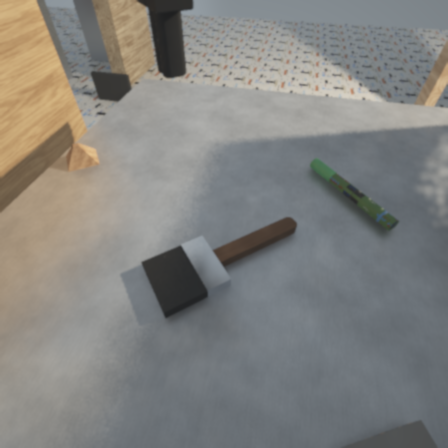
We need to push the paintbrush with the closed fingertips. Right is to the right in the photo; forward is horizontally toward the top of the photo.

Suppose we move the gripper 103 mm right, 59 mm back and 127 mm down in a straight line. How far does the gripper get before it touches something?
All the way
